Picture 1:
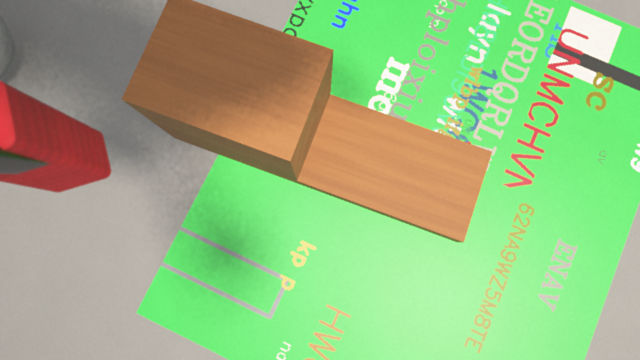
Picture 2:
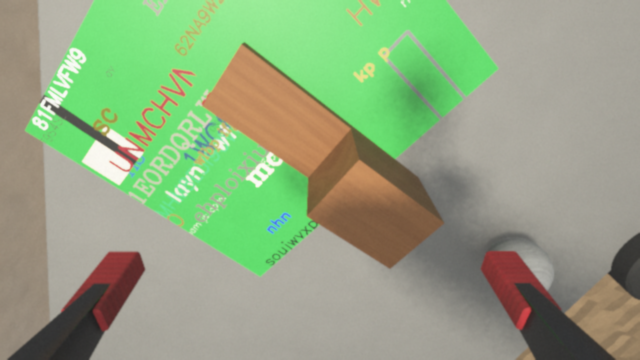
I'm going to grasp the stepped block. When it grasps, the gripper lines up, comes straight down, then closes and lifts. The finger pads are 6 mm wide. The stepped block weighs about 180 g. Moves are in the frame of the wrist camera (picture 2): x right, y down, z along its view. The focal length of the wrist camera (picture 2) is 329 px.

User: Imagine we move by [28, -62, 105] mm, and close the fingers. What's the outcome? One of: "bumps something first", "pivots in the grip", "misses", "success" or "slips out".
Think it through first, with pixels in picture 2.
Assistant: Open fingertips: [276, 123] and [445, 124]
Their height above the table: 39 mm
Way in: clear.
Between the pads: nothing. They close 11 mm to the side of it.
Answer: misses

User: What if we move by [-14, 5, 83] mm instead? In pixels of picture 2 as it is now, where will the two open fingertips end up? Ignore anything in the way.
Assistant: [196, 233] and [386, 233]

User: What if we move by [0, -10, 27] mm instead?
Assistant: [179, 219] and [449, 219]

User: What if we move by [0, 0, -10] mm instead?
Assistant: [123, 269] and [500, 269]
